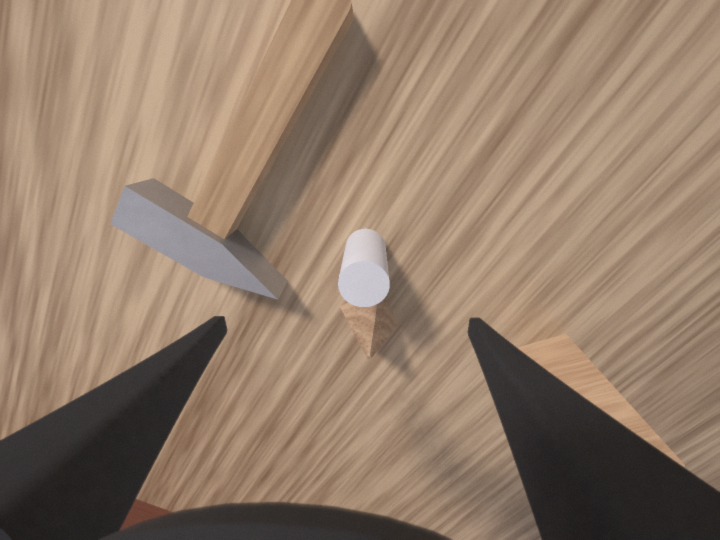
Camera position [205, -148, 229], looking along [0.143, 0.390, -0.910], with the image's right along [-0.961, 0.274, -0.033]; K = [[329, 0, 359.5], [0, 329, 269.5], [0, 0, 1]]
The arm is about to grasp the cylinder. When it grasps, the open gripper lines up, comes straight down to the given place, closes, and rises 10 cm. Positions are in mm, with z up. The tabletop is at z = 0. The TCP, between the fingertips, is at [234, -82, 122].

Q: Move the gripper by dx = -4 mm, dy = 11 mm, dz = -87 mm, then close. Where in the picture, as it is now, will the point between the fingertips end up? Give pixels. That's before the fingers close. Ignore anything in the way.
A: [367, 260]

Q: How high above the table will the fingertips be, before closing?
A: 35 mm

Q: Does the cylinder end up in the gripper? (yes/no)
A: yes
